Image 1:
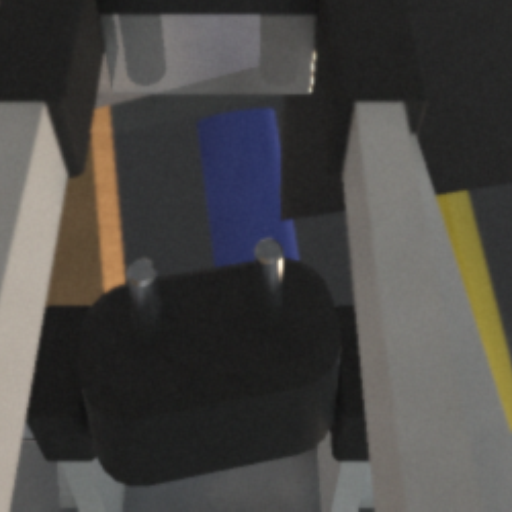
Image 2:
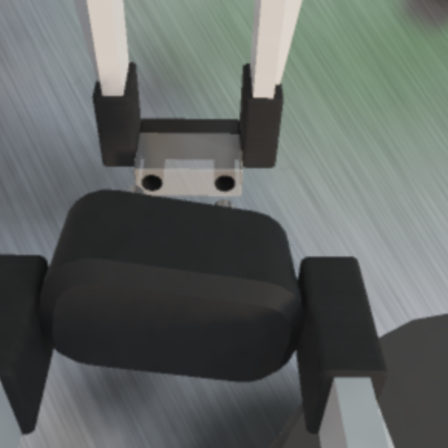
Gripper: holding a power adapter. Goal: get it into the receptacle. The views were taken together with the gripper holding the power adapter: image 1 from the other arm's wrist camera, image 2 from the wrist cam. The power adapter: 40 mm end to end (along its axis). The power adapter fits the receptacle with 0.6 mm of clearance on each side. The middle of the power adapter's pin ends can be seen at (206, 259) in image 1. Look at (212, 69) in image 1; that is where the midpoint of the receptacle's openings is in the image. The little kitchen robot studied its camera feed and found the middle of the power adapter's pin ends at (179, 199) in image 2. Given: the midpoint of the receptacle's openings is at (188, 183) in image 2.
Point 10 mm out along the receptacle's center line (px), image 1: (214, 112)
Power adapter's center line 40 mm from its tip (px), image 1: (214, 406)
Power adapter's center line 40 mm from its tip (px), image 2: (172, 335)
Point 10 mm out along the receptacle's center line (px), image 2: (187, 208)
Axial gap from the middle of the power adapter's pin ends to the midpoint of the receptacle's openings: 24.7 mm
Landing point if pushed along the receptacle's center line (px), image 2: (183, 133)
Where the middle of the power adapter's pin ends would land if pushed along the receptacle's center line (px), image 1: (200, 165)
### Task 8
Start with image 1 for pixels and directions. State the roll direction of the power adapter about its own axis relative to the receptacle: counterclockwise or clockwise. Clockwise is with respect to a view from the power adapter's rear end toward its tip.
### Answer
Clockwise
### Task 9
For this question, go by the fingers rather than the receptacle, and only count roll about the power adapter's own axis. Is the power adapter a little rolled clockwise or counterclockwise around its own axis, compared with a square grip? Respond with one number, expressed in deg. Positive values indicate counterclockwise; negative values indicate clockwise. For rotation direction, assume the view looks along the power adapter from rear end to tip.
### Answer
-10.1
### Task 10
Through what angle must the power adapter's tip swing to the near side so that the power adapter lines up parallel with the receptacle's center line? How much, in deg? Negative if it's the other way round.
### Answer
+9.0
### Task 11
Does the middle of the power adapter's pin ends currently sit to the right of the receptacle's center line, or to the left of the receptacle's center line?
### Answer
Left
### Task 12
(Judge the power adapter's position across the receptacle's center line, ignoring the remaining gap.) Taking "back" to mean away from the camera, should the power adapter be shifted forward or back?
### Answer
back
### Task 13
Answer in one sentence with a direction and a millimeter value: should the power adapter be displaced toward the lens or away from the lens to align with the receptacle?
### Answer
It should be displaced 15.2 mm away from the lens.
